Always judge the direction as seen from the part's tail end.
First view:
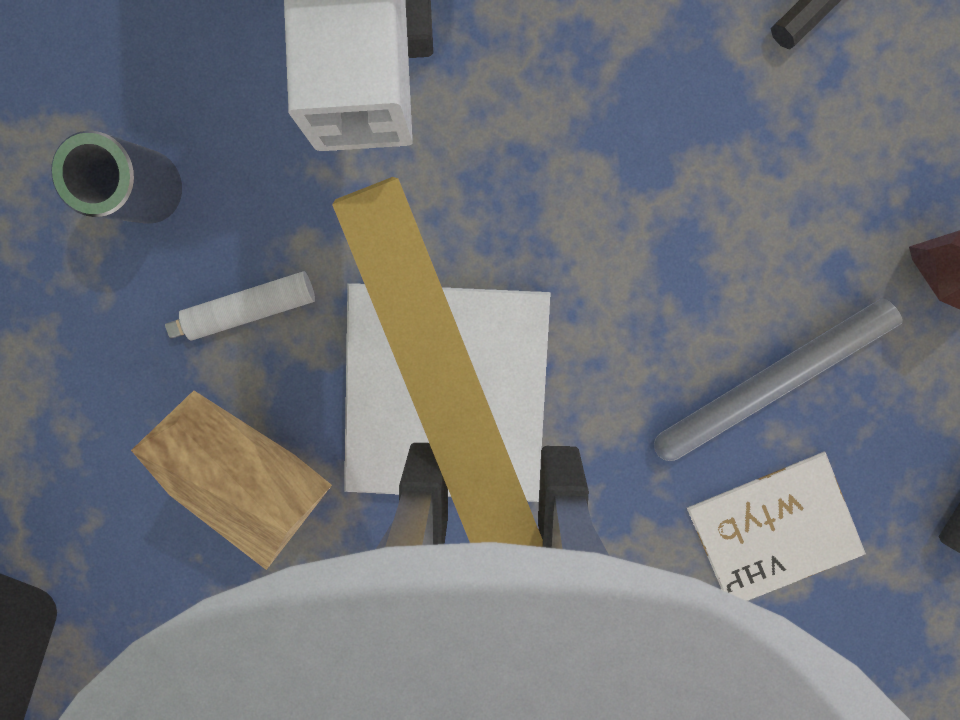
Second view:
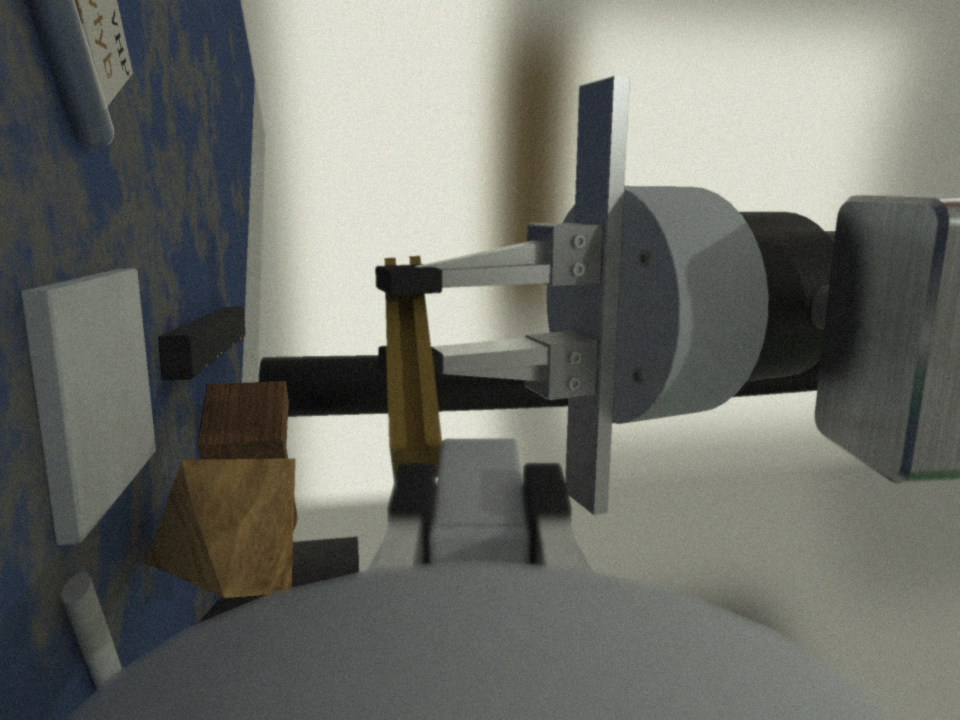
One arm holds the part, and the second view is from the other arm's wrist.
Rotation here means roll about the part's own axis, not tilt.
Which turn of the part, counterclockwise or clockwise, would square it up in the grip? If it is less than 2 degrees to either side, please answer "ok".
Counterclockwise
